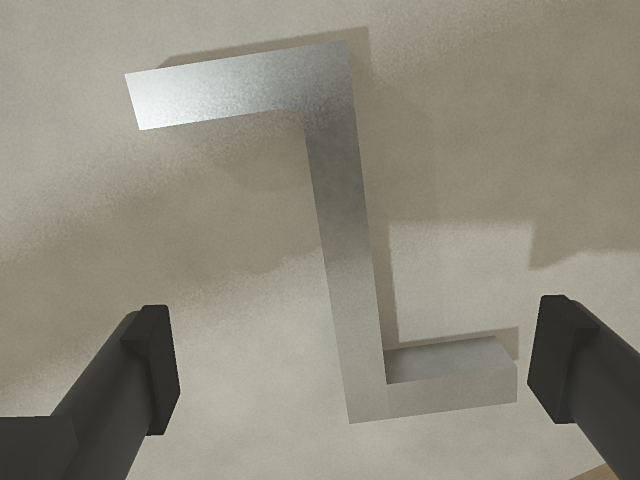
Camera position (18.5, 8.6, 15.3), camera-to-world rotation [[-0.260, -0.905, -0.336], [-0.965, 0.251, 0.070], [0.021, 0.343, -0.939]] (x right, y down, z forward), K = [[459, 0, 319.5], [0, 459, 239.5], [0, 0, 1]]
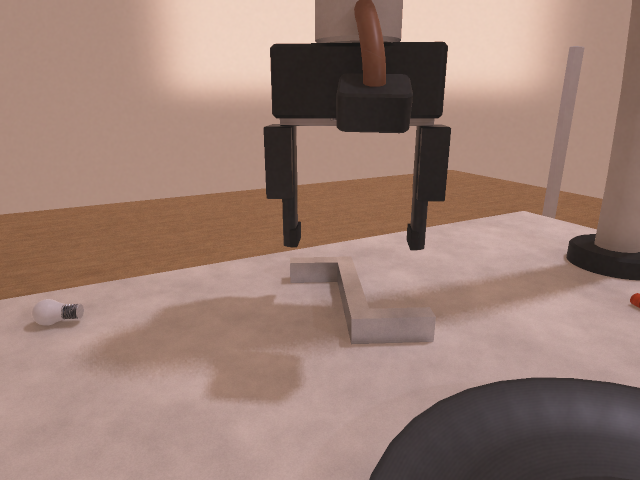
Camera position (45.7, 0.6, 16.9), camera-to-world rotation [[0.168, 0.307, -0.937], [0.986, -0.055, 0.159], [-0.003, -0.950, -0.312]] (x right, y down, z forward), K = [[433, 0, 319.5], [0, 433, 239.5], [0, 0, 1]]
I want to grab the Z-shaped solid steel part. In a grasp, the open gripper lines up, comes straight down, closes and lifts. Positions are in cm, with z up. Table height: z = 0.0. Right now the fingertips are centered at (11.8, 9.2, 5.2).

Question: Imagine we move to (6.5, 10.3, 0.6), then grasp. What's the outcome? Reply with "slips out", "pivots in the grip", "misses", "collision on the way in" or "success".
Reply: collision on the way in
